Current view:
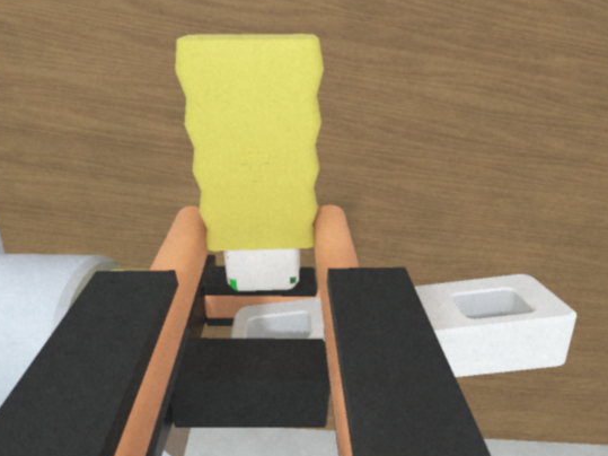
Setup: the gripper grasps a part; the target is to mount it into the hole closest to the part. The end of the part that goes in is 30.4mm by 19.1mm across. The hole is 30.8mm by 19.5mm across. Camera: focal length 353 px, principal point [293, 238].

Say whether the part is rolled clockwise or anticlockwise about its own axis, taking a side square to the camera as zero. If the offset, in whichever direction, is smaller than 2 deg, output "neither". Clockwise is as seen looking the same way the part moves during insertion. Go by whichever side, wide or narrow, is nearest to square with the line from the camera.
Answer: Clockwise
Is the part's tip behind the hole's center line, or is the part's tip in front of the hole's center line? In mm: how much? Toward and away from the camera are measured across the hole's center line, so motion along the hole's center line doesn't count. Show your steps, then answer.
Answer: Tip at [264, 277], hole at [278, 326]
Gap along the axis ≈ 30.1 mm
Pushed straight in, it lands at [274, 330]
Its miss has a component of 3.3 px toward the viewer
Scale that way ≈ 1.31 px/mm
Offset = 3.3 / 1.31 = 2.5 mm
So: 2.5 mm in front
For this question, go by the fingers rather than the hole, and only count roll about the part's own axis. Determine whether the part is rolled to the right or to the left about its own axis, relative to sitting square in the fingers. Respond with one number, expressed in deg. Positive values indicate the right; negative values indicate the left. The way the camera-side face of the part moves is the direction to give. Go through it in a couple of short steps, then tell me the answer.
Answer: Across its tip, its midline runs from [234, 278] to [293, 276]
Square in the fingers, that would run from [234, 277] to [293, 277]
So it's rolled about 2° to the right
So: +2
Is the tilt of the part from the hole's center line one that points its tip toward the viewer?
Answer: No
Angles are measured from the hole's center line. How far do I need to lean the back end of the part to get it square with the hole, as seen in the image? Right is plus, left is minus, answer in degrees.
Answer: -6°
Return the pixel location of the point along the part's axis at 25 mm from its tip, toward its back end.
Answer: [261, 230]
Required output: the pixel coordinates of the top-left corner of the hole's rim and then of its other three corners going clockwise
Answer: [249, 317], [308, 311], [310, 336], [245, 344]
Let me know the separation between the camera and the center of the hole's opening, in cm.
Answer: 17.8 cm
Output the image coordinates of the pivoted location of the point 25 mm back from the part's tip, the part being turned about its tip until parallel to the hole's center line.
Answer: [254, 226]
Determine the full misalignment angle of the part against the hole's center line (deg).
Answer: 12
